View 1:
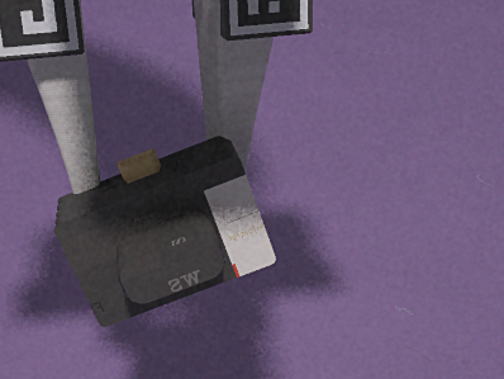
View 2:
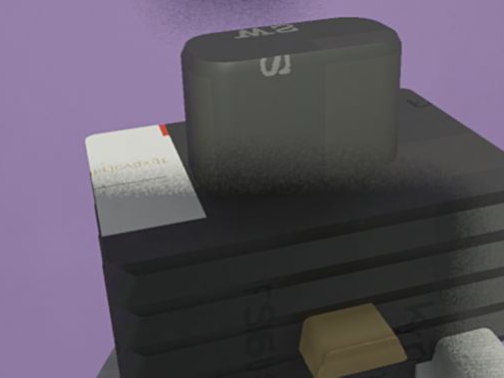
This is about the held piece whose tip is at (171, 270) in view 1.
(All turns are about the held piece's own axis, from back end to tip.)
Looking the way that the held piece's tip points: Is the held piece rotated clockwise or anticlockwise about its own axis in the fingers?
Clockwise

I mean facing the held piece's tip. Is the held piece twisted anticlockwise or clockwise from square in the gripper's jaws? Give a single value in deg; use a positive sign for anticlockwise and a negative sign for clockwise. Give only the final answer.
17
